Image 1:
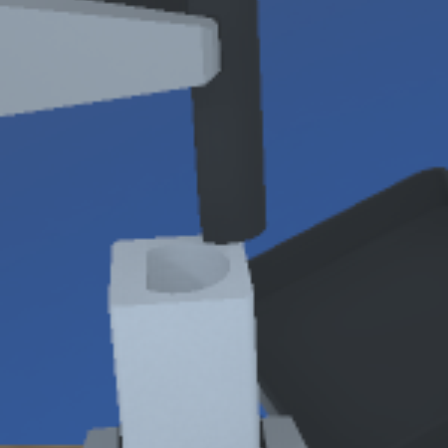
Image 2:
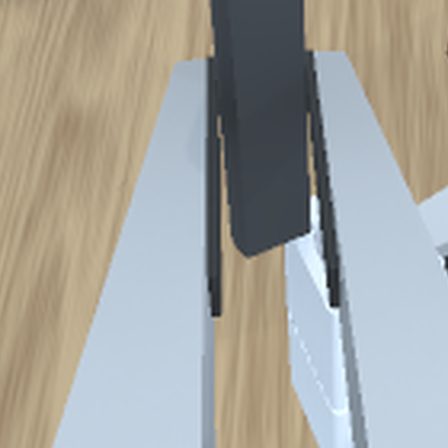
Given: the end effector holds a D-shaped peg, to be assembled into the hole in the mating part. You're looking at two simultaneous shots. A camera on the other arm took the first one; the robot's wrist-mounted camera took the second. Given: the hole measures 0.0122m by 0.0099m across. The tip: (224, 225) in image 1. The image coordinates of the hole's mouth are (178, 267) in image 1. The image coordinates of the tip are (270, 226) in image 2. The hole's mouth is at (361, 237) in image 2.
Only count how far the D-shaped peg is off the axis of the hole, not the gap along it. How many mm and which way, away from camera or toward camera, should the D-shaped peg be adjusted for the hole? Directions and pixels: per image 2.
1.7 mm toward the camera.
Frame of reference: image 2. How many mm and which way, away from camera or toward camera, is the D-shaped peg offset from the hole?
1.7 mm away from the camera.
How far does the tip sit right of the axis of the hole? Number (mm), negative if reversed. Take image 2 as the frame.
-11.7
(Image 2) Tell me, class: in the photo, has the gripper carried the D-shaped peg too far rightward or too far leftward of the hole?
It has carried it too far leftward.
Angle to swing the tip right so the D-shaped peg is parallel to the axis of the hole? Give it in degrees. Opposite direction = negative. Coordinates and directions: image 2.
0.0
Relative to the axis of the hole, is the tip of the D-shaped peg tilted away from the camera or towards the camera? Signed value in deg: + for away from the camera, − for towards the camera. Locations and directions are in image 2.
0.0
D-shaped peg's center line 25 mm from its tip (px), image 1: (214, 35)
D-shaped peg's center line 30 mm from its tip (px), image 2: (260, 59)
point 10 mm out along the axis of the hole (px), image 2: (361, 185)
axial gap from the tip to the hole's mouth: 0.1 mm
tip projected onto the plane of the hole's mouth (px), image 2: (270, 226)
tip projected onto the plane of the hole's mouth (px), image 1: (224, 226)
